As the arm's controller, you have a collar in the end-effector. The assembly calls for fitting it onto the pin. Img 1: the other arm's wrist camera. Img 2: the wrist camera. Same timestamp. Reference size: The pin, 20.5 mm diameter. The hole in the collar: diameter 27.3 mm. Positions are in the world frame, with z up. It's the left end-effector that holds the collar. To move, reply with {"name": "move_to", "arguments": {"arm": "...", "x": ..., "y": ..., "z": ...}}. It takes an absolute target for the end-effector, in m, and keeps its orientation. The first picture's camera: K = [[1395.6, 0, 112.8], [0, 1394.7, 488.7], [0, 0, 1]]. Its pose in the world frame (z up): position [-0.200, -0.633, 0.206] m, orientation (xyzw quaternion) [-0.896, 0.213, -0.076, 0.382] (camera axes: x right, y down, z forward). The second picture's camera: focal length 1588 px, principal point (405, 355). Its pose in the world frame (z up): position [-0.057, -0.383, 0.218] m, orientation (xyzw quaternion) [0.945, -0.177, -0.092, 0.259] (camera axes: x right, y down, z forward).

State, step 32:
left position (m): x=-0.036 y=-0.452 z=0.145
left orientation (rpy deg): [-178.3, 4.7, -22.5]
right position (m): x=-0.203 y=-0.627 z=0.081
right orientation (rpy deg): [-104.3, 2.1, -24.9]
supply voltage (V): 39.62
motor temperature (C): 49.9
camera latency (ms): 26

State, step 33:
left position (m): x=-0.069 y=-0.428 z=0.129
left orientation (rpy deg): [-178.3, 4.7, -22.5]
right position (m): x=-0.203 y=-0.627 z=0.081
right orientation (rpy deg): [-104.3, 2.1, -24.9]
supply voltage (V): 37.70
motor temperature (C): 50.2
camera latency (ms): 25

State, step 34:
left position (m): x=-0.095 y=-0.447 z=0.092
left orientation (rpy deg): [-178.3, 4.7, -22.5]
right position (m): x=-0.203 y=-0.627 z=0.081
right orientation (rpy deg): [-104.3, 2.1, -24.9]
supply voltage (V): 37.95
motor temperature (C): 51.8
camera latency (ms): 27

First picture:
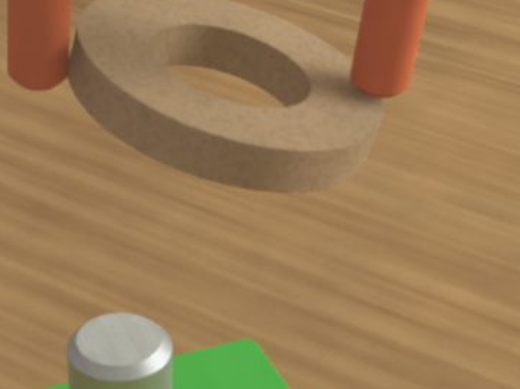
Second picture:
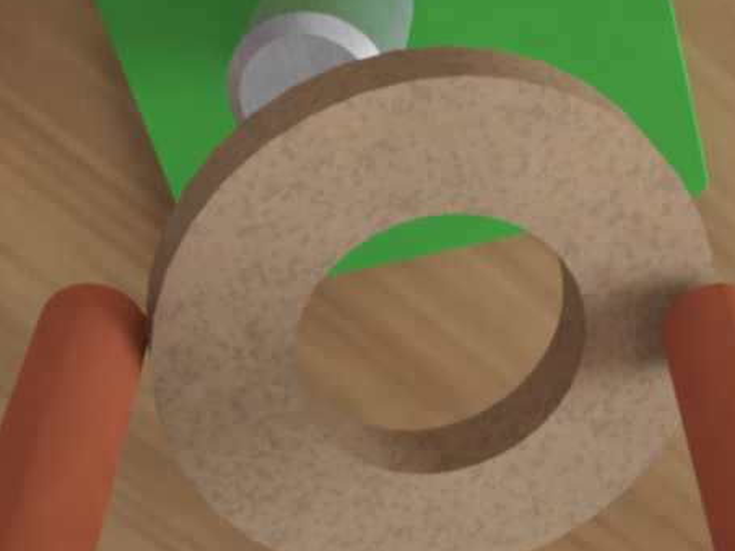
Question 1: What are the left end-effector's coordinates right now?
x=-0.095 y=-0.447 z=0.092
